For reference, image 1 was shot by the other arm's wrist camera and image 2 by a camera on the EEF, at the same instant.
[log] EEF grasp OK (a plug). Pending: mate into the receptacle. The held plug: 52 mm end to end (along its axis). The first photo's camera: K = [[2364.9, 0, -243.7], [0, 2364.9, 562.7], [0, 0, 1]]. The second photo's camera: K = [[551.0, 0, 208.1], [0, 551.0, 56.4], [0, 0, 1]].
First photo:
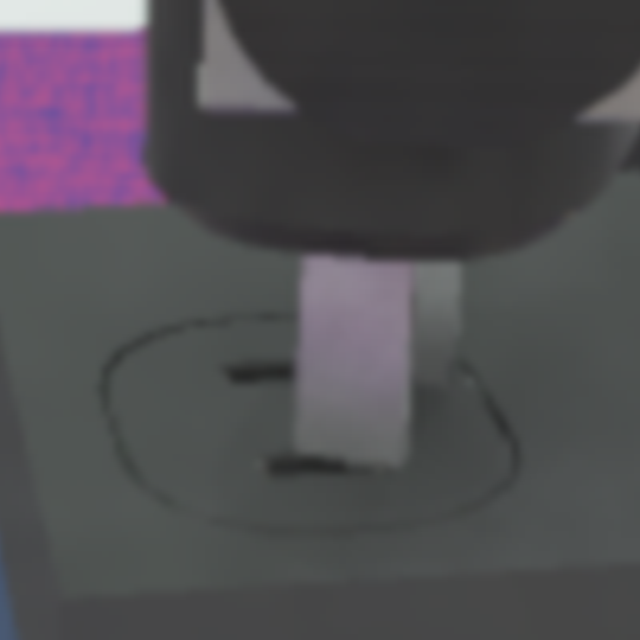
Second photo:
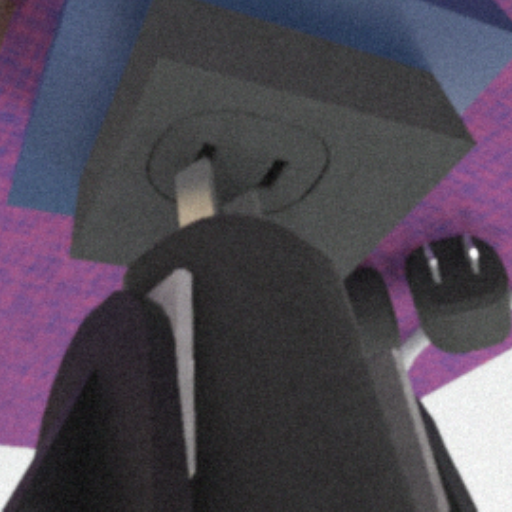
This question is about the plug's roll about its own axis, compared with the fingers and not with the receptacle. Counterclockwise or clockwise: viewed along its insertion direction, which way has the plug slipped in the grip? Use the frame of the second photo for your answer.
It has slipped clockwise in the grip.

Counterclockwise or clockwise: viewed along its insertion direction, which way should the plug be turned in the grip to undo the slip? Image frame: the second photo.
It should be turned counterclockwise in the grip.

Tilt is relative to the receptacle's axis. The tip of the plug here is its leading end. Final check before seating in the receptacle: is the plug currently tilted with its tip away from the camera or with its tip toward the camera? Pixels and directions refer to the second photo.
It is tilted with its tip 2° toward the camera.

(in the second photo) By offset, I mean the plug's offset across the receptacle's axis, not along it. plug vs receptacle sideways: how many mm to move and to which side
4 mm, right

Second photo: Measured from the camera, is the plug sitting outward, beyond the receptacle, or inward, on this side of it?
Outward

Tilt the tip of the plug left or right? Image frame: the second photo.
Right

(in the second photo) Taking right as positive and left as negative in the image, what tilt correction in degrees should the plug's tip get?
3°

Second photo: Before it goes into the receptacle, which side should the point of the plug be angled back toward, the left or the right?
It should be angled back toward the right.

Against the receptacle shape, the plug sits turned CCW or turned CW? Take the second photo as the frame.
CW

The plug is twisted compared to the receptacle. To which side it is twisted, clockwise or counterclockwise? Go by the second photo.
Clockwise
